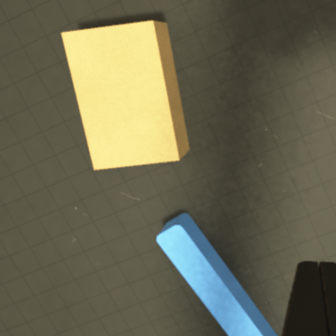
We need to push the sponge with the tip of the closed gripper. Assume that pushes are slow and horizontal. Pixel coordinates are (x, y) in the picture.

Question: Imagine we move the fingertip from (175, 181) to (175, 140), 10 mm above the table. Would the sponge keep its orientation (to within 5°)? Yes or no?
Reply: No
